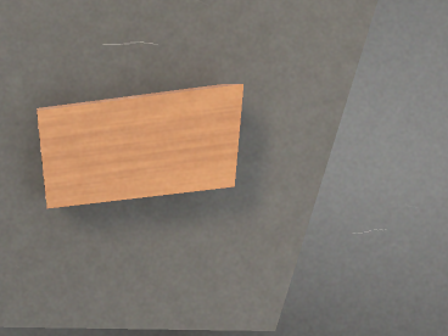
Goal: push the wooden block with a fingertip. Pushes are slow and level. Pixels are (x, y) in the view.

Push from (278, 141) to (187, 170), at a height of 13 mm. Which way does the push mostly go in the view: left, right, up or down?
left

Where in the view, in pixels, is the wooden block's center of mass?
(134, 146)

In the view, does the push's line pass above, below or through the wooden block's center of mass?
Below it

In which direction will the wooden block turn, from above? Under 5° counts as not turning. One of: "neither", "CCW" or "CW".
CW
